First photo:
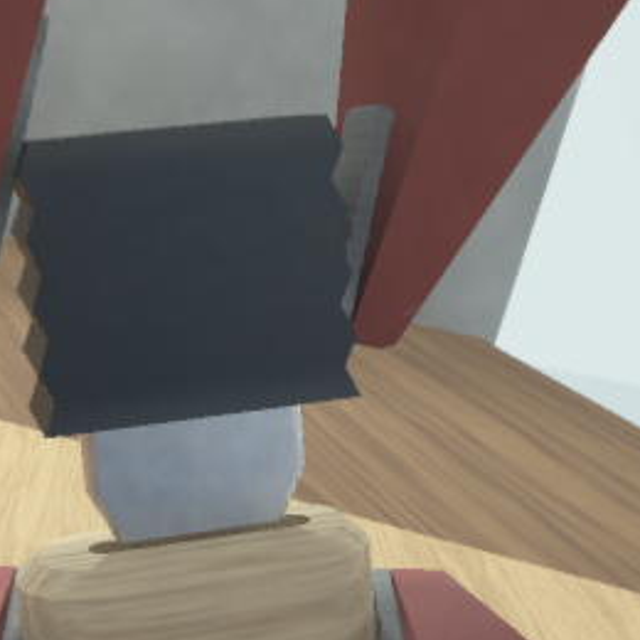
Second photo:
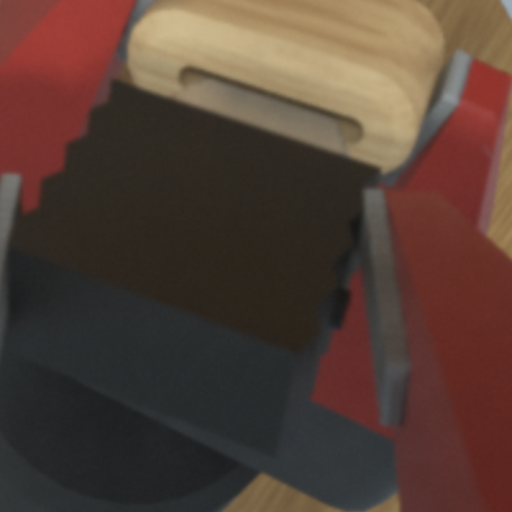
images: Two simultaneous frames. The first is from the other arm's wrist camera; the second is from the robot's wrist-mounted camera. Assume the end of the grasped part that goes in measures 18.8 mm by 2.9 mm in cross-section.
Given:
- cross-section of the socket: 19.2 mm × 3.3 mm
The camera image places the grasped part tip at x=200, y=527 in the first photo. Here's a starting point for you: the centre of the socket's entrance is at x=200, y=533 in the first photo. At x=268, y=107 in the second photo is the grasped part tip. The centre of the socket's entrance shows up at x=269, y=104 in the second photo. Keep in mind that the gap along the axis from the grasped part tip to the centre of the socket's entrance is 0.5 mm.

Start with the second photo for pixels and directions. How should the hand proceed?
It's lined up and straight, so push it straight in.
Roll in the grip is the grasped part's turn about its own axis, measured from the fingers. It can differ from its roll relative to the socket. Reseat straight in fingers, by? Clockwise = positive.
-5.6°
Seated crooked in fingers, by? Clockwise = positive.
+5.6°
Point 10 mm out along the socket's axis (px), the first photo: x=190, y=417
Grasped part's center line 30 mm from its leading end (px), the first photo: x=169, y=172
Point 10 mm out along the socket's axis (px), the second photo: x=237, y=166
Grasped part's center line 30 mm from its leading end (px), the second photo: x=159, y=319
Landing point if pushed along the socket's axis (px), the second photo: x=270, y=104
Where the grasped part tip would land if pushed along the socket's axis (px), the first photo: x=201, y=533
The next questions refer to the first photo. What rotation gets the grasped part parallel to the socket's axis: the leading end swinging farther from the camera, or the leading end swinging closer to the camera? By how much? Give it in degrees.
0.0°
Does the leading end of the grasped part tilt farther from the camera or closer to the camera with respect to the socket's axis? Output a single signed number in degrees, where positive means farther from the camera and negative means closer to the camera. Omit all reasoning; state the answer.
0.0
